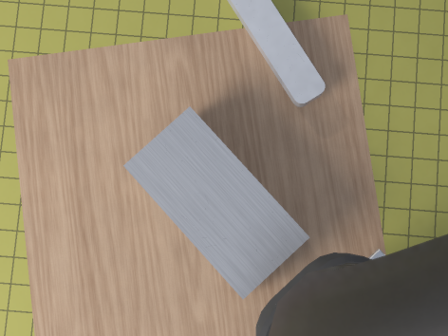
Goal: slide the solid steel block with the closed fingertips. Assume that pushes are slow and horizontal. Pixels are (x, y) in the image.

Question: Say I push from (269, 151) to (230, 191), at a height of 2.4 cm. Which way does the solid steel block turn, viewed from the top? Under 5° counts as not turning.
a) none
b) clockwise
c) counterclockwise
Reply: a
